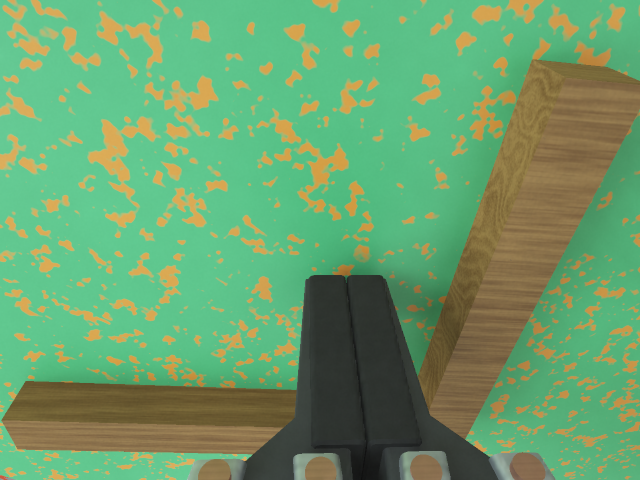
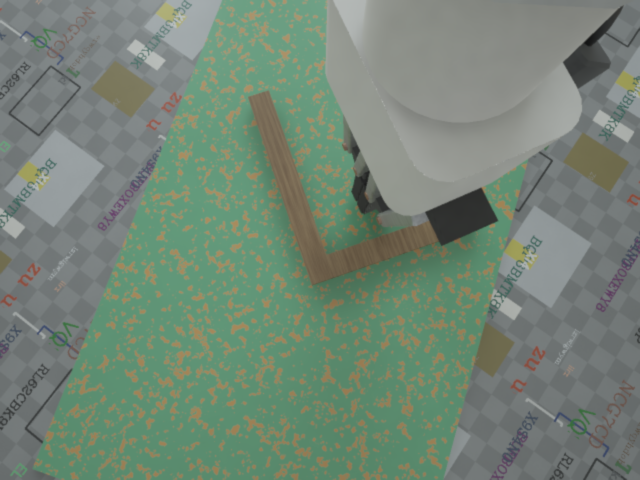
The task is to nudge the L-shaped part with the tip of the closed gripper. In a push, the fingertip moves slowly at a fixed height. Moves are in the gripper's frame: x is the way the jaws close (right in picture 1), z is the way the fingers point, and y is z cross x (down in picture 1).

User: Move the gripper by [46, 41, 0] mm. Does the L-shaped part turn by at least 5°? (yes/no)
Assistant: yes

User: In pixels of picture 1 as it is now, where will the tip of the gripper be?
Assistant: [486, 403]

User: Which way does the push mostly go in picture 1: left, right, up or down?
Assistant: right

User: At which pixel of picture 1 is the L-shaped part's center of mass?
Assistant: [340, 371]

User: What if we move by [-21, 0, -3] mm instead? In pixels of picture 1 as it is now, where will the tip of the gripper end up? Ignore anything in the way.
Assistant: [257, 317]

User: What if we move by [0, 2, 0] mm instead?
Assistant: [343, 315]
